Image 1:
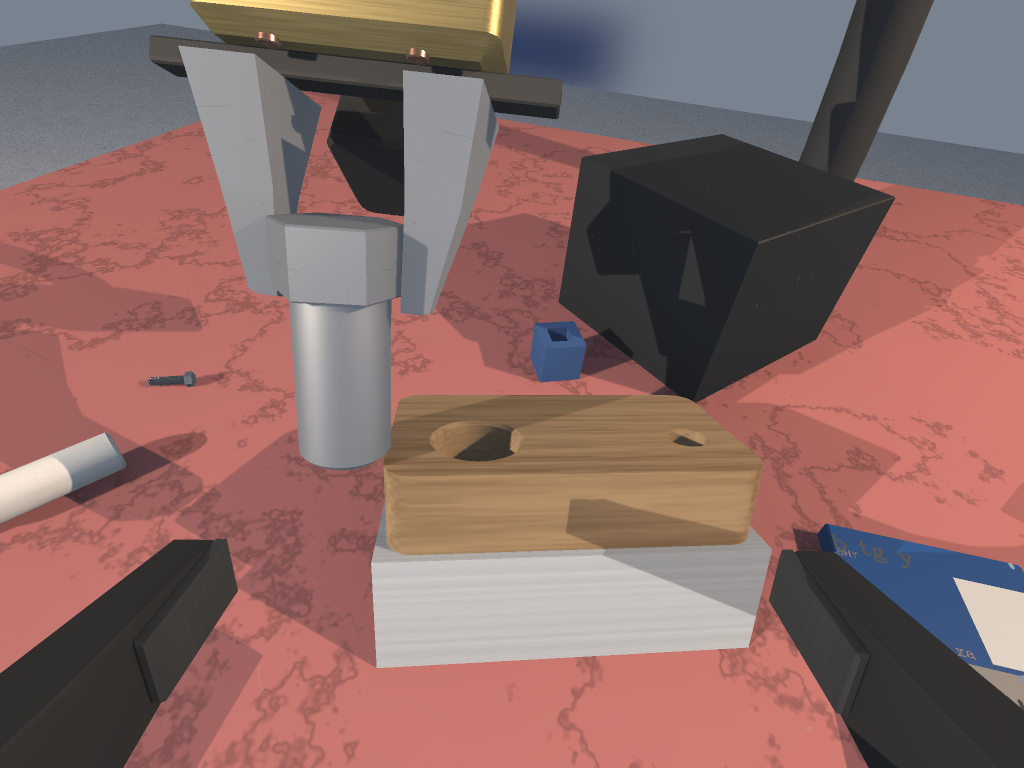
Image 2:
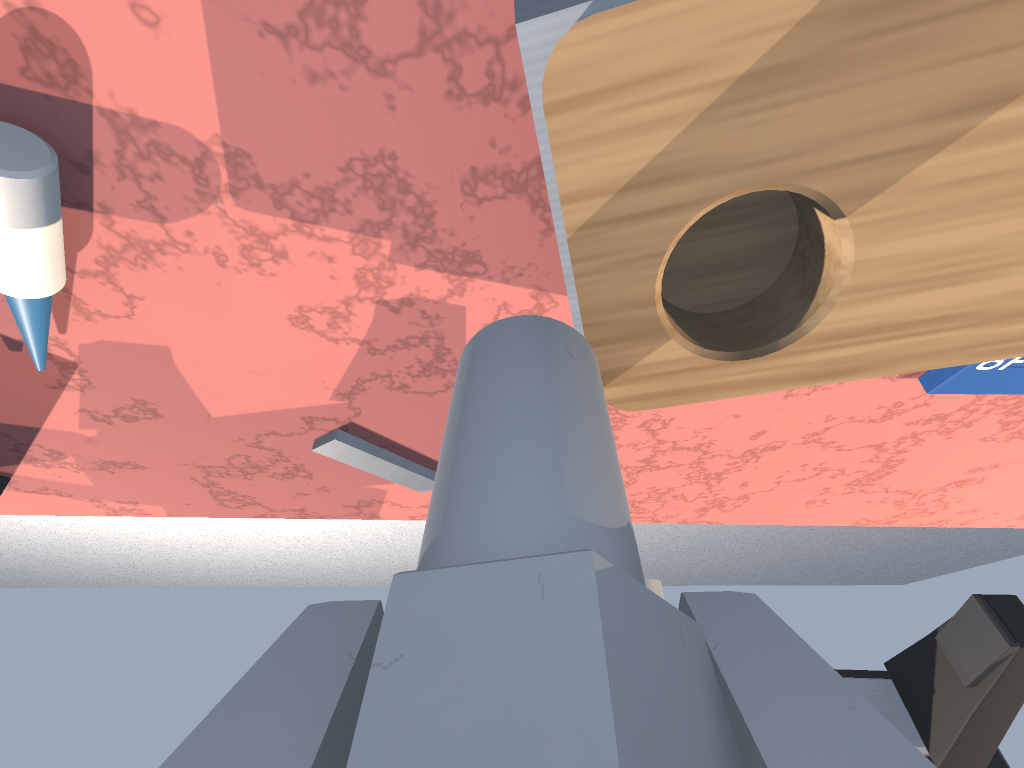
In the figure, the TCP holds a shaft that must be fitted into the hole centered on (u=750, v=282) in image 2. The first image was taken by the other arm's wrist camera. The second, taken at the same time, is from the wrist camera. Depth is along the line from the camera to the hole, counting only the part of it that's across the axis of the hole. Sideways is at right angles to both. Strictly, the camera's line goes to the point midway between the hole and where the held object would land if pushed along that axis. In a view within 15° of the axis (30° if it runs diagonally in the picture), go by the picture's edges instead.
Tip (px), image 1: (346, 450)
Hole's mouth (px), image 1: (477, 439)
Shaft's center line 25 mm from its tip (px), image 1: (343, 370)
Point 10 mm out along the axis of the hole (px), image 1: (477, 409)
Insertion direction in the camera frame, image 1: [-0.04, 0.94, 0.33]
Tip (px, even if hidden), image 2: (527, 370)
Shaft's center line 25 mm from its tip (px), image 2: (528, 475)
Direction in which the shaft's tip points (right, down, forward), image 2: [0.02, -0.61, 0.79]
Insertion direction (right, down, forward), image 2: [0.07, -0.57, 0.82]
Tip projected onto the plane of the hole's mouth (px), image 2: (528, 367)
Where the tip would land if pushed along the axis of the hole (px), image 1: (346, 453)
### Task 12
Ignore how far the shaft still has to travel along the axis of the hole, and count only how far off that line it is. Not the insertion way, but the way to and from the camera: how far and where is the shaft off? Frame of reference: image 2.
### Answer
4 mm too far from the camera
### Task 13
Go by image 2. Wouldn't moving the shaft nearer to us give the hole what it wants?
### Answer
Yes
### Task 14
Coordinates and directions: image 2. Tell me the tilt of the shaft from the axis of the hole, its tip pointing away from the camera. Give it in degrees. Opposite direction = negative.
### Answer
-3
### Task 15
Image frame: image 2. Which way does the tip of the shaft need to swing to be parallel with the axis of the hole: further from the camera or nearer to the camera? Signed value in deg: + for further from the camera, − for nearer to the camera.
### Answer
+3
